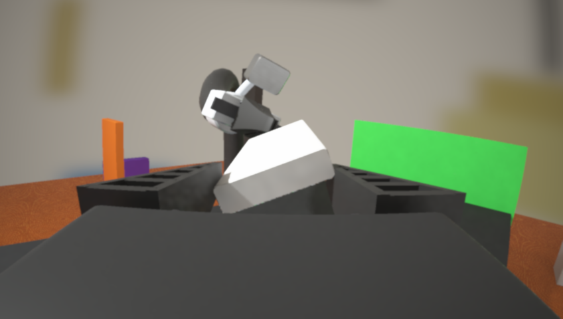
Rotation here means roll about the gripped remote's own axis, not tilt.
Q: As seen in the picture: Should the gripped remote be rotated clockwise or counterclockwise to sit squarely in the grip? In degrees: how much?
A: 21° clockwise

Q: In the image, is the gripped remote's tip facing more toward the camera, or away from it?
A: away
